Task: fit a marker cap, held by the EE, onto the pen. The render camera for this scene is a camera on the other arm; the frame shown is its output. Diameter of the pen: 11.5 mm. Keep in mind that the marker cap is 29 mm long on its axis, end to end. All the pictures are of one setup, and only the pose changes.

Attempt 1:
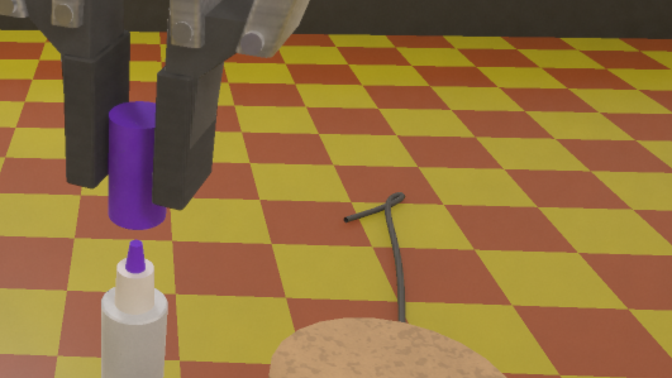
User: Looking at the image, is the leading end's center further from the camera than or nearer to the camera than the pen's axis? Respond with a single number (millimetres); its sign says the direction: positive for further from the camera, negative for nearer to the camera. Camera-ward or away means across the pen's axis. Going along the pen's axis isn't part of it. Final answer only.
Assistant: 0.0

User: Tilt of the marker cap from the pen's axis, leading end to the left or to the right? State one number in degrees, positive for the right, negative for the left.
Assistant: 0

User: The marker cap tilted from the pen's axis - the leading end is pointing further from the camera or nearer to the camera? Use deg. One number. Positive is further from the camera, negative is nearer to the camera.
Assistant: 0
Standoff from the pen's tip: 9.2 mm

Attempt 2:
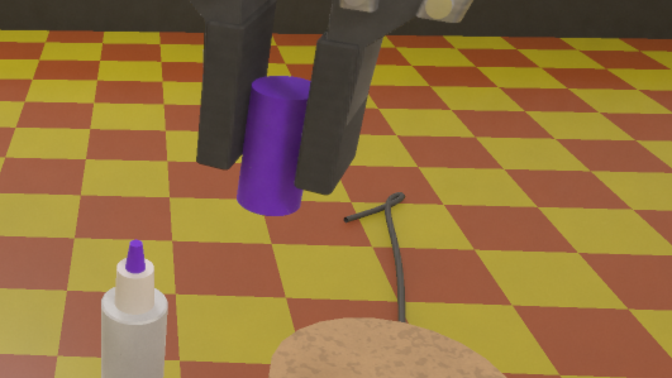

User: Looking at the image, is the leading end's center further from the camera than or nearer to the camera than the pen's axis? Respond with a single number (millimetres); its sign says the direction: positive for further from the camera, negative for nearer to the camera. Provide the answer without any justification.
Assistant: -8.5

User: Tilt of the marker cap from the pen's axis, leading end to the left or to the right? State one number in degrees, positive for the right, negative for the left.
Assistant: -1

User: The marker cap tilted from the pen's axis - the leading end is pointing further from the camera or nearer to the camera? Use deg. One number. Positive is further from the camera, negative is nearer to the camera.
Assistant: -4
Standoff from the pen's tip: 21.1 mm

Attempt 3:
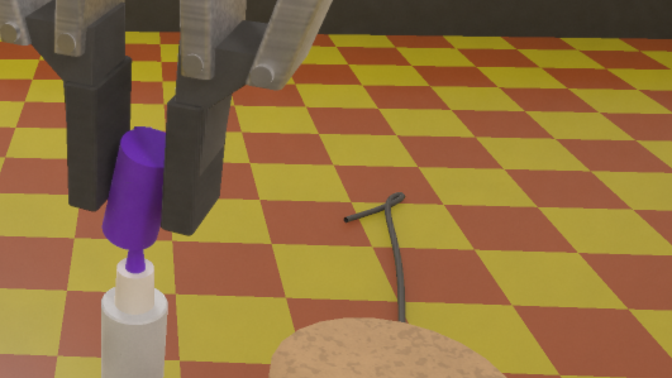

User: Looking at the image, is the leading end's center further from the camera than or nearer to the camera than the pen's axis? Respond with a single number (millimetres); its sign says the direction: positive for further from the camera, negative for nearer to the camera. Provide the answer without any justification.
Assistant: 1.1

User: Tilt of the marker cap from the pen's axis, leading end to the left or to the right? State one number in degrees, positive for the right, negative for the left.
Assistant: -10

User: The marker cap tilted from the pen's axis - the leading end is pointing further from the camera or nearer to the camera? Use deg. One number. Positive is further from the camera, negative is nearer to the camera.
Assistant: 10
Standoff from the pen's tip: 3.2 mm

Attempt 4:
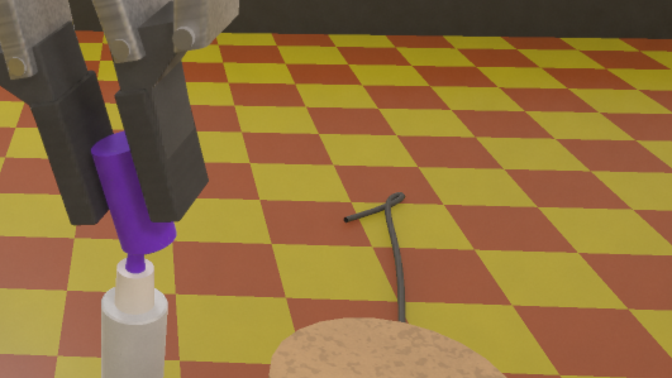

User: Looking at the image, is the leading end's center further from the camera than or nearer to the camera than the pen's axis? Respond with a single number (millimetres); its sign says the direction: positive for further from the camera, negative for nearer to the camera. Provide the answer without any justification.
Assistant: -2.1

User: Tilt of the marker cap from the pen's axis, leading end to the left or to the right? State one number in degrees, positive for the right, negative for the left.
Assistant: 17

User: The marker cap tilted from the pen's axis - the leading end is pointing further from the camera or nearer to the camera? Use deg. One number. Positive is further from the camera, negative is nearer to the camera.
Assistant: -6
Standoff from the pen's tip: 2.4 mm

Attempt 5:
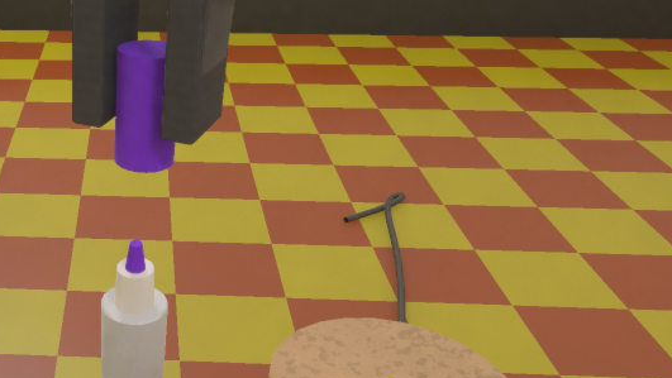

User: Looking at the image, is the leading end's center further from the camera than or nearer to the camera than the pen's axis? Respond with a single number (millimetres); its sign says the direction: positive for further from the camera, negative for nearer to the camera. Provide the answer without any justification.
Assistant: 2.8

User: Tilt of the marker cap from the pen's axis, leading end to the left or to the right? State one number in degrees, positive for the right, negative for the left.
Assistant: -1

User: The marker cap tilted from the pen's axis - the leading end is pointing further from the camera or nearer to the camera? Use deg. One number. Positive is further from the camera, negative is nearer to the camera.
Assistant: -5
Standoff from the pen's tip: 23.9 mm

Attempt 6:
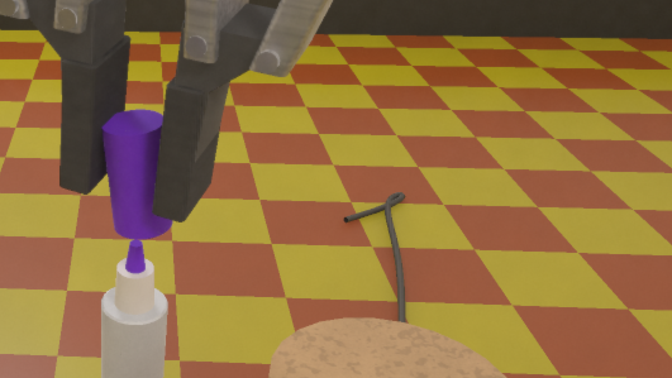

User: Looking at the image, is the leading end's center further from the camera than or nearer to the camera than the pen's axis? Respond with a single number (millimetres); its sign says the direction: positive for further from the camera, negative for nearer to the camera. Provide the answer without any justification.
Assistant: -4.2

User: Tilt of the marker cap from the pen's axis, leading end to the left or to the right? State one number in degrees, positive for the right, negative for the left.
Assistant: 7

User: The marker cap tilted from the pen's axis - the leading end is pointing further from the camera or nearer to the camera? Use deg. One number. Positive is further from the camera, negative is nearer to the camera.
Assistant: -2
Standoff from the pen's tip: 8.8 mm

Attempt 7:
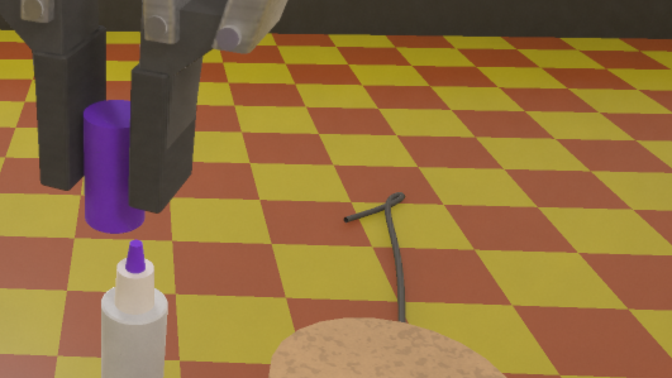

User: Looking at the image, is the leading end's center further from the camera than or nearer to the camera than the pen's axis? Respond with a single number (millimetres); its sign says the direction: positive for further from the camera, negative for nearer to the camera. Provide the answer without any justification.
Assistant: -7.9

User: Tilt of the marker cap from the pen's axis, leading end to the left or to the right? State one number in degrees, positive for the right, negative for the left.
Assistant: 0

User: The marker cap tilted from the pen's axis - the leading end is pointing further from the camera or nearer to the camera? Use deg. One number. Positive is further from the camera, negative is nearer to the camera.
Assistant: 0
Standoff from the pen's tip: 13.2 mm
